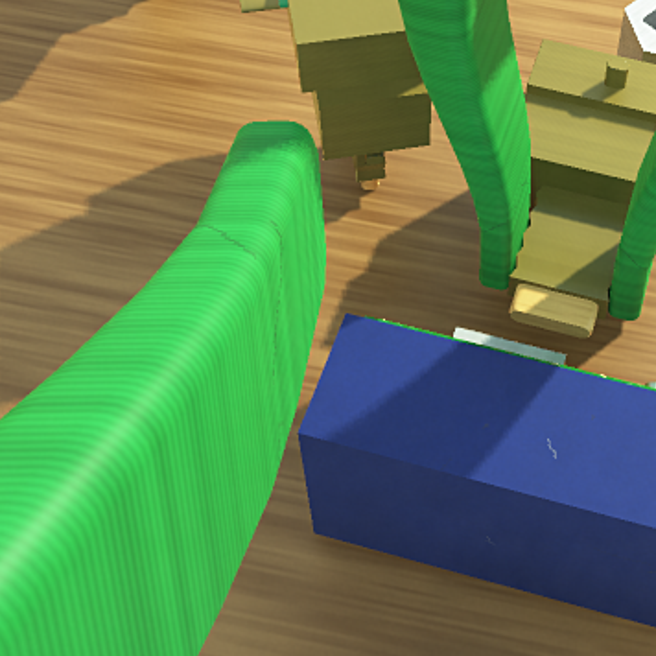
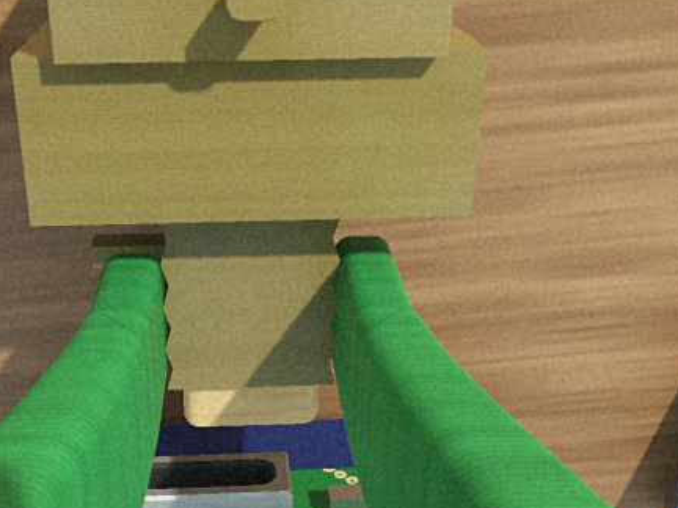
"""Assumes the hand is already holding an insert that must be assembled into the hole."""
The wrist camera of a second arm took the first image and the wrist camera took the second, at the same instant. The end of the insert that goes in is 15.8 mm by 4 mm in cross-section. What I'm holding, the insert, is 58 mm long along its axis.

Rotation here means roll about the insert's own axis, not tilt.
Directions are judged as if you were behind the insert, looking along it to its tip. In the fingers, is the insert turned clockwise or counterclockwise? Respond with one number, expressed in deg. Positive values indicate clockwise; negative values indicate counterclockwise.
-1
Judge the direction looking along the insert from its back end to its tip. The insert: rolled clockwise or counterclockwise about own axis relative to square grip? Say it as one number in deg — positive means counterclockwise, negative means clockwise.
+1
